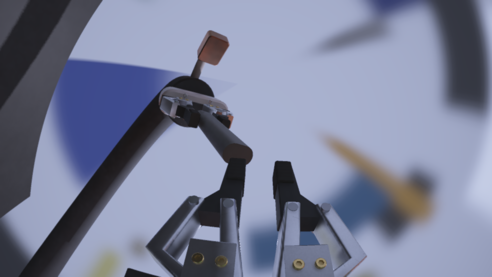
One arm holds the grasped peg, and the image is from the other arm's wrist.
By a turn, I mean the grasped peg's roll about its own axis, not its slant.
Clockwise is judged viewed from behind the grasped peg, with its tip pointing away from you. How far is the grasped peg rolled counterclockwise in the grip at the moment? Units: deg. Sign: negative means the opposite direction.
5
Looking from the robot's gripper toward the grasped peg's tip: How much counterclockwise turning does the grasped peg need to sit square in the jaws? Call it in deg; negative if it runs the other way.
-5
